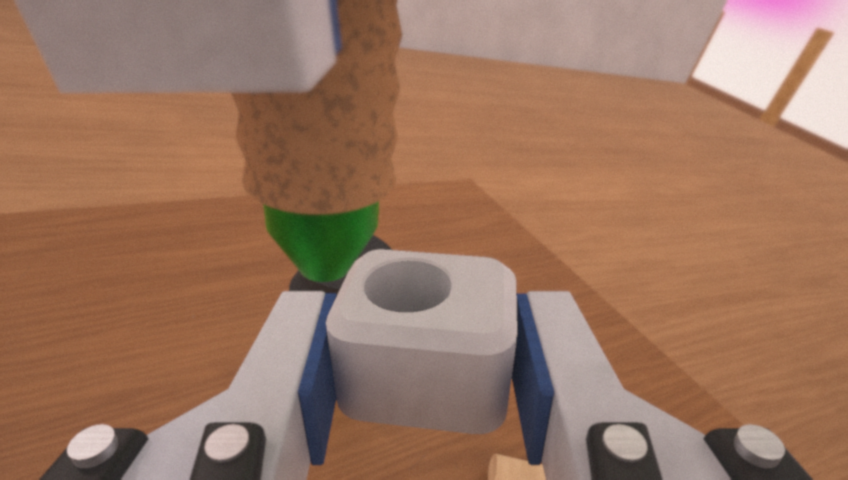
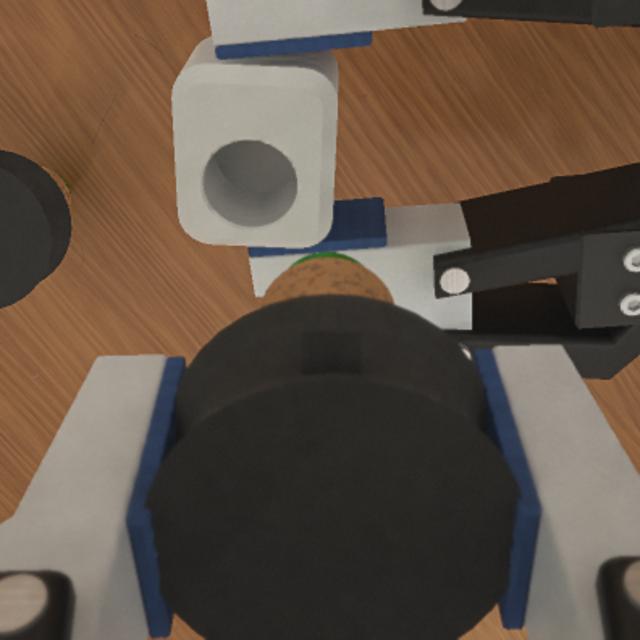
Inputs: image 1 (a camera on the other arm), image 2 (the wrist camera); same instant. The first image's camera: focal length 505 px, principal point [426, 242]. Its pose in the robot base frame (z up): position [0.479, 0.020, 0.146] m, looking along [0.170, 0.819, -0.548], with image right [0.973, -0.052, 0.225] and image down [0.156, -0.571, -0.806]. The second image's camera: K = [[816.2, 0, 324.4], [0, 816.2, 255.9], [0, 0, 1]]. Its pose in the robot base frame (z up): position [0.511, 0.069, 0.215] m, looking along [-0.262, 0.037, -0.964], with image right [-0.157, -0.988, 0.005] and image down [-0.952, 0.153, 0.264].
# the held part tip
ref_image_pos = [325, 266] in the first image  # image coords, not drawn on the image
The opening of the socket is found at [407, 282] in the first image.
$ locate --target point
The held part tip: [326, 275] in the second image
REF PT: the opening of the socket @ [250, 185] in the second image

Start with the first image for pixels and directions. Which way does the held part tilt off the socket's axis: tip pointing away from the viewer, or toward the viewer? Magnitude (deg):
away, 3°

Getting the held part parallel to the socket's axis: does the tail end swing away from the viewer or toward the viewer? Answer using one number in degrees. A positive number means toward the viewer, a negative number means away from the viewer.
-3

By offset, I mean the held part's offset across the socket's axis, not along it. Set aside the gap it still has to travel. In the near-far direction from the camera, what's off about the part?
It's too near the camera.

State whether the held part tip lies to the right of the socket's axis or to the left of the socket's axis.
left

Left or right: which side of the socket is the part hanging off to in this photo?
left
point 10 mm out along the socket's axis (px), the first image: [406, 229]
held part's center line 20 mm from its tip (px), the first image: [318, 120]
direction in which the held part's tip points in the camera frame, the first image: [-0.07, 0.83, 0.55]
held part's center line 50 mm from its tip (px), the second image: [333, 524]
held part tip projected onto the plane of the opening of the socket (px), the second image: [327, 242]
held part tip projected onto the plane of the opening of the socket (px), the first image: [332, 326]

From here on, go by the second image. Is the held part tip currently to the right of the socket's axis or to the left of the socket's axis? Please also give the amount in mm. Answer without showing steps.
right, 12.6 mm
